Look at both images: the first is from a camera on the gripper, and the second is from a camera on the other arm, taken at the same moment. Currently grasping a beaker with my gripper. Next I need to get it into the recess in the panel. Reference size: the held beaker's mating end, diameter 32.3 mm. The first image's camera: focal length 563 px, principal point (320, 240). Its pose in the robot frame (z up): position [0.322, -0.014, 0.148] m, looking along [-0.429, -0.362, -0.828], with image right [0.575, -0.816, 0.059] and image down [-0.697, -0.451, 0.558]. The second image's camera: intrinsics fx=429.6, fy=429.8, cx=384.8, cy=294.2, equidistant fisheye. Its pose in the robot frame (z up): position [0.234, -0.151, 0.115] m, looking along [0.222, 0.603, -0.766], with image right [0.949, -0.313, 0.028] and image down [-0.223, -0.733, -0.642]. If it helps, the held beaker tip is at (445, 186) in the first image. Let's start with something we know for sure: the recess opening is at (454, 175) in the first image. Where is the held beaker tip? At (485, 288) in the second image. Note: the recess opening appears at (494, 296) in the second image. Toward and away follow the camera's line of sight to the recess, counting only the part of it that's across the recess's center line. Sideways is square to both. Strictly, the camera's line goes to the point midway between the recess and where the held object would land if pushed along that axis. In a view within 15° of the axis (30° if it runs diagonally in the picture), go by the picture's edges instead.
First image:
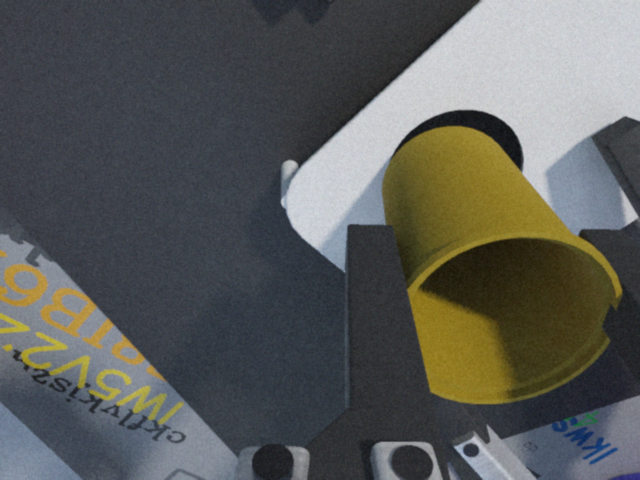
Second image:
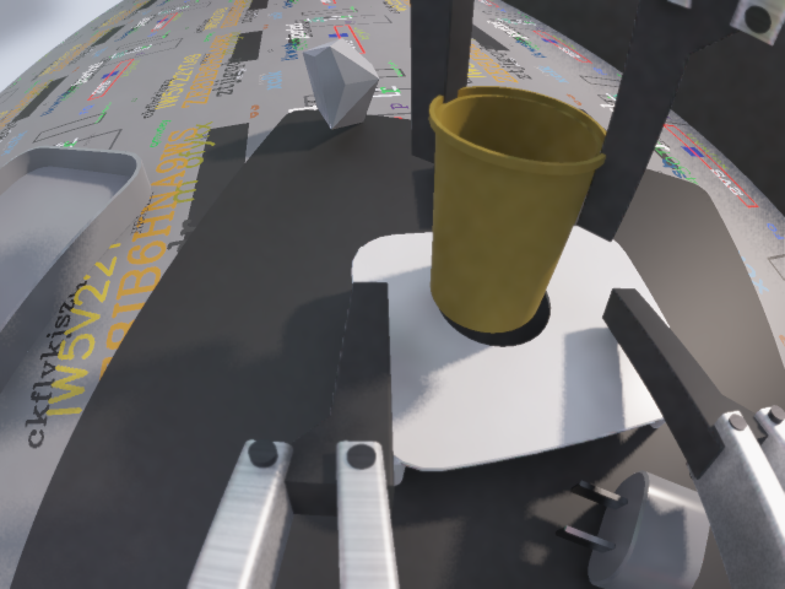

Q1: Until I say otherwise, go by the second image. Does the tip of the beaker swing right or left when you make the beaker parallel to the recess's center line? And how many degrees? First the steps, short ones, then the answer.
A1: Tip at (485, 288)
50 mm back along its center line: (519, 129)
If it were straight, that would be at (528, 134)
The difference has a component of 9.6 px left
At about 4.65 px/mm, that's 9.6 / 4.65 = 2.1 mm
Its back end leans asin(2.1 / 50) = 2° that way, so its tip points right
So: 2 degrees left

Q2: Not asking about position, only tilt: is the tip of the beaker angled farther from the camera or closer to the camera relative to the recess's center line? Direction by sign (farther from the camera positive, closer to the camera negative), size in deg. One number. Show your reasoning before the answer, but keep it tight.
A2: Tip at (485, 288)
50 mm back along its center line: (519, 129)
If it were straight, that would be at (528, 134)
The difference has a component of 2.7 px farther from the camera
At about 1.95 px/mm, that's 2.7 / 1.95 = 1.4 mm
Its back end leans asin(1.4 / 50) = 2° that way, so its tip points closer to the camera
So: -2
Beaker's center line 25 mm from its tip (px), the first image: (468, 240)
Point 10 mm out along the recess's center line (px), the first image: (465, 194)
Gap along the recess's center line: 3.0 mm
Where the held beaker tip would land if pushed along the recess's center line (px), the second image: (483, 294)
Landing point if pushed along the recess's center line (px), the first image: (442, 181)
